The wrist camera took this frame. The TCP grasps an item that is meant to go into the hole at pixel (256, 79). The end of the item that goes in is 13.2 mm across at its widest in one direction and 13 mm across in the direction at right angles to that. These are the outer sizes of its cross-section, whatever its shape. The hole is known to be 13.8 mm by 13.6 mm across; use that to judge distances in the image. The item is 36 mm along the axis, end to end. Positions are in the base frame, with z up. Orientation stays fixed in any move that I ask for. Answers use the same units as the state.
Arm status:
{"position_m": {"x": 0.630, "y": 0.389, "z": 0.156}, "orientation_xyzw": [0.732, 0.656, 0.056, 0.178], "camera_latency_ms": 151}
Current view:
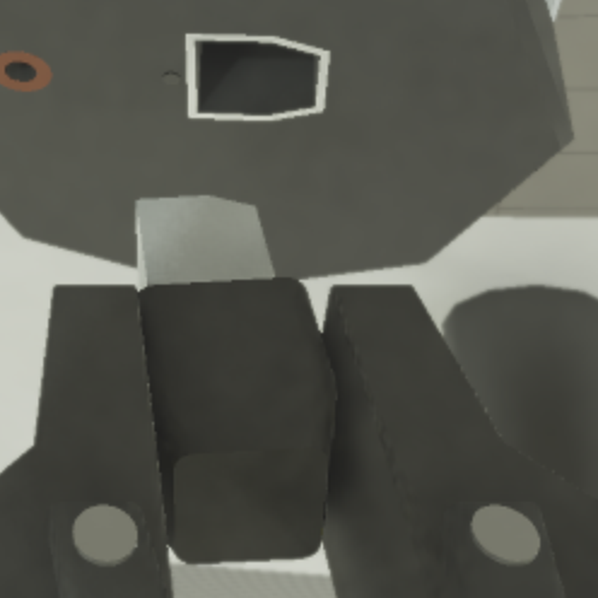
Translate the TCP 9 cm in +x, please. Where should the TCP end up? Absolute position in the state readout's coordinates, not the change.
{"x": 0.720, "y": 0.389, "z": 0.156}
